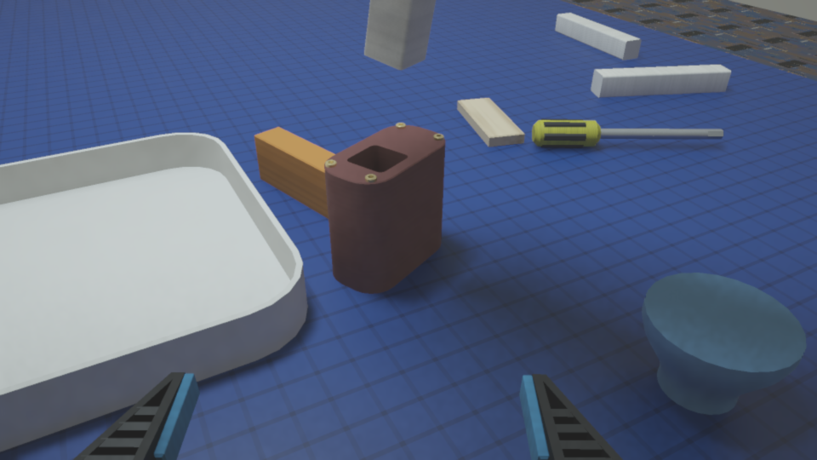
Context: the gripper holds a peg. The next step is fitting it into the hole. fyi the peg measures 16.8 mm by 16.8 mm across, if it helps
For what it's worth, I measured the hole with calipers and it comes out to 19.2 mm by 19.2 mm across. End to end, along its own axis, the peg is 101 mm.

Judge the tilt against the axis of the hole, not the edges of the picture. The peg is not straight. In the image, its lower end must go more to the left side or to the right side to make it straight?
right

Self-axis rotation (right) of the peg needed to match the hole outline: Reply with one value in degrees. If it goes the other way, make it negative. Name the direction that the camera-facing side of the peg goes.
-3

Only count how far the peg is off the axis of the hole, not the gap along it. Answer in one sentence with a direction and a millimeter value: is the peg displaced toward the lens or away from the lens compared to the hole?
It is displaced 6.4 mm toward the lens.

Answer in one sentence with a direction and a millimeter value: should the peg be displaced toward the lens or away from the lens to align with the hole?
It should be displaced 6.4 mm away from the lens.

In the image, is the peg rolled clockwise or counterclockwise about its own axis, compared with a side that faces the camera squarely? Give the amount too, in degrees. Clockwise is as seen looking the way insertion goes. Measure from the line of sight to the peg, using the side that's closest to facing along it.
clockwise, 32°

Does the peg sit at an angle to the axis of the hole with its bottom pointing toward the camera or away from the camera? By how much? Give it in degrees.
away, 5°

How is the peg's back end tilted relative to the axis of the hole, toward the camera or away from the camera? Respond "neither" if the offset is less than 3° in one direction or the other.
toward
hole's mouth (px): (377, 158)
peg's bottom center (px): (395, 56)
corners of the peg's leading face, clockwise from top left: (362, 54), (389, 43), (426, 58), (401, 70)
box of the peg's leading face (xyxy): [362, 43, 426, 70]
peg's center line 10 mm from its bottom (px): (399, 29)
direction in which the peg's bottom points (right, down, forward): [-0.16, 0.78, 0.61]
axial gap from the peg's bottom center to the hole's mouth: 43.6 mm
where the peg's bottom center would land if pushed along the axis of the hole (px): (395, 165)
